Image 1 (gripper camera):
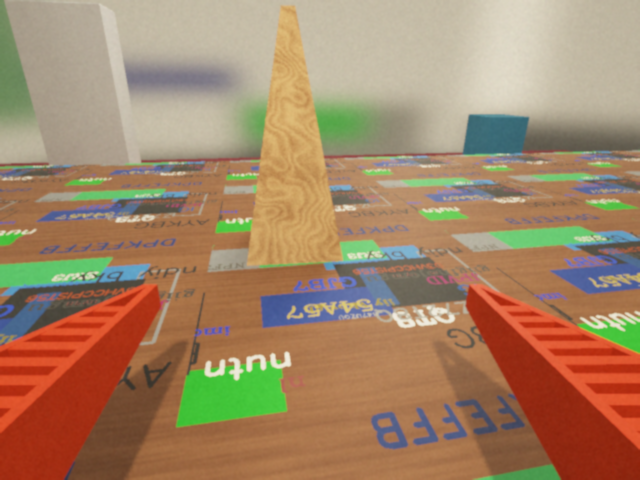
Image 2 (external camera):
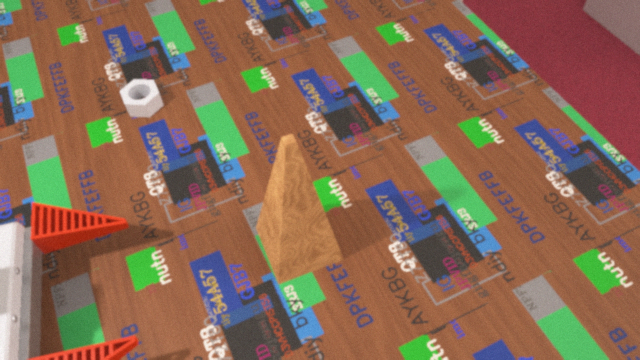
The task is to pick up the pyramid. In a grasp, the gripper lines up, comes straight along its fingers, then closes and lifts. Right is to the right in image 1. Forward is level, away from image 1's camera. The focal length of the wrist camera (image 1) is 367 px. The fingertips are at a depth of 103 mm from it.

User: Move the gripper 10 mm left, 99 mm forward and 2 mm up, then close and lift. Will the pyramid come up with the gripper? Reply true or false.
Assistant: false

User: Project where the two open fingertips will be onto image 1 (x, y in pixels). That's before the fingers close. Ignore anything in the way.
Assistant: (215, 194) and (379, 194)

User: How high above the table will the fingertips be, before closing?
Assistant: 37 mm
